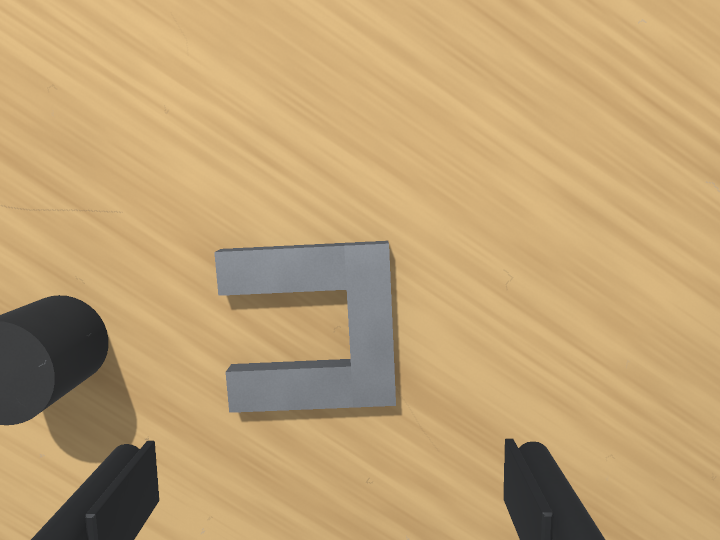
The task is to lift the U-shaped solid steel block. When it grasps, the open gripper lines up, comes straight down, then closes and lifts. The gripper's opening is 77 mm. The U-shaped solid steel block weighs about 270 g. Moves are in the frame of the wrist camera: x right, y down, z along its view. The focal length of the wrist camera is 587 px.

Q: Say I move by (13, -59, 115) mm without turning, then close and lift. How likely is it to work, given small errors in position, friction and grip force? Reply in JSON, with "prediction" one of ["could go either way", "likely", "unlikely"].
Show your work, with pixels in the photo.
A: Open fingertips: (282, 235) and (466, 232)
Their height above the table: 5 mm
Way in: a finger hits the U-shaped solid steel block at (280, 253).
Answer: {"prediction": "unlikely"}

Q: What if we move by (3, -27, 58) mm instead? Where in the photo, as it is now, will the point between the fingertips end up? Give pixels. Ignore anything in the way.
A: (348, 324)

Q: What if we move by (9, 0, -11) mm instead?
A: (368, 487)

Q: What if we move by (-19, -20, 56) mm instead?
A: (280, 347)

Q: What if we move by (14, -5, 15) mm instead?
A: (388, 429)

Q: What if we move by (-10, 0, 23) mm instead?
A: (296, 439)

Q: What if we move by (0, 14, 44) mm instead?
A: (337, 466)
